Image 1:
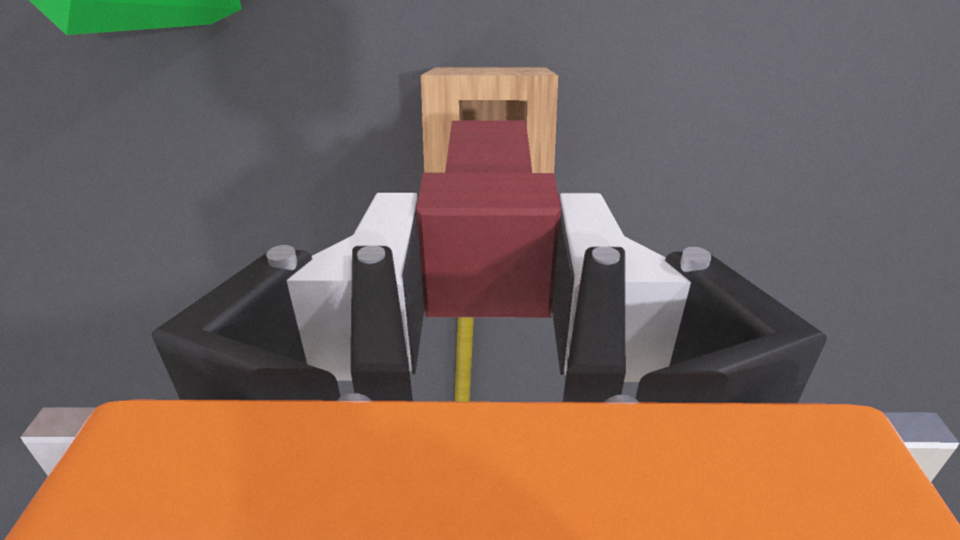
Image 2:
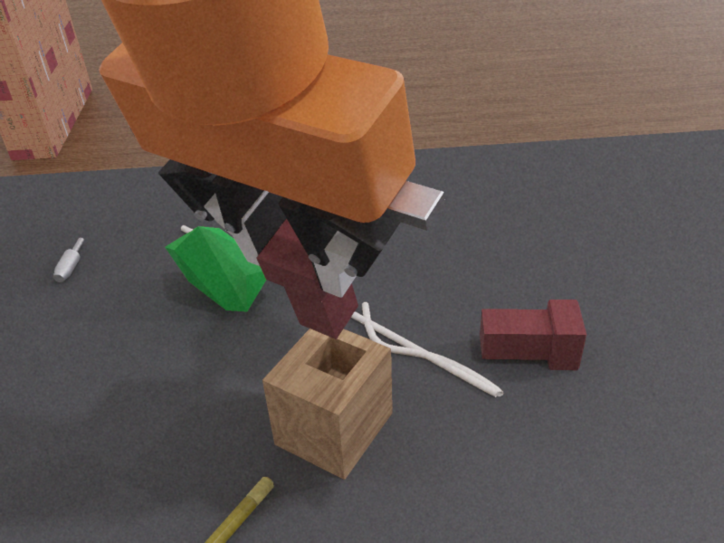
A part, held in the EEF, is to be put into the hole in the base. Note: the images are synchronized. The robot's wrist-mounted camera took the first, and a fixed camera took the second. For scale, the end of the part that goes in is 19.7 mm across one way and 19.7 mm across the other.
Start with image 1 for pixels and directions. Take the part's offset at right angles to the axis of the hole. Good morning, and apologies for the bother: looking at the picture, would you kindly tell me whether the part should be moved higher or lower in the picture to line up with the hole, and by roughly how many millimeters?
Higher, by 1.0 mm
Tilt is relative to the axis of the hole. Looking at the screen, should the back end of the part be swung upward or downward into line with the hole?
upward
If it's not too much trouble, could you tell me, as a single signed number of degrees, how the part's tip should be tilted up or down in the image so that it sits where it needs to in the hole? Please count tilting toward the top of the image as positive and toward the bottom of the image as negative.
-15°
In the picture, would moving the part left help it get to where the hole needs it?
No
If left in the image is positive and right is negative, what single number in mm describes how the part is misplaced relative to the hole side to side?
+0.9 mm
